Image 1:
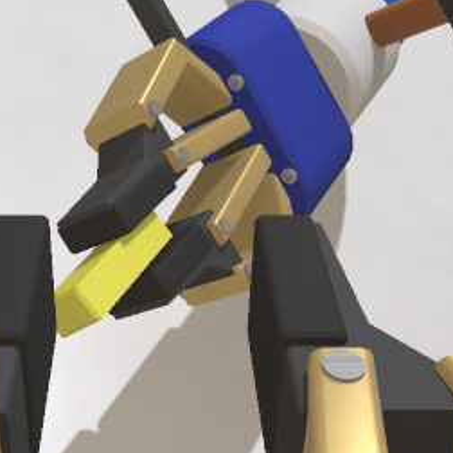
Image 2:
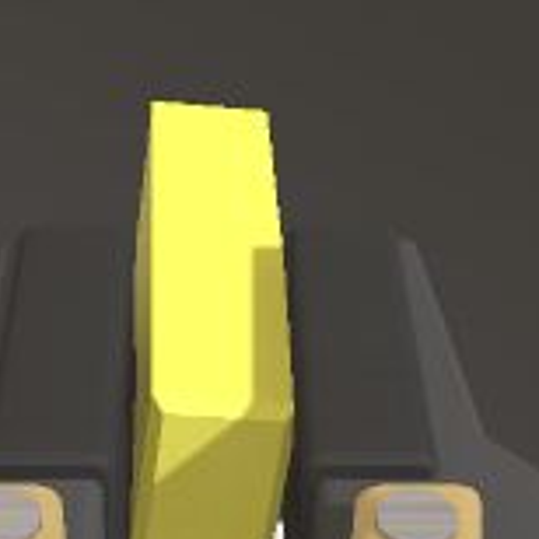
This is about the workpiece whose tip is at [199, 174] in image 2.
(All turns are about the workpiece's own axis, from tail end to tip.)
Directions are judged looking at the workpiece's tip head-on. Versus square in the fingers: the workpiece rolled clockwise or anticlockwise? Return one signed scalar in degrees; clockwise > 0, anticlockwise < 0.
-7
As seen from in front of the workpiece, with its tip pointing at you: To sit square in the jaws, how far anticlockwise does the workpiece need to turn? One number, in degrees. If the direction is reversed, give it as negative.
-7
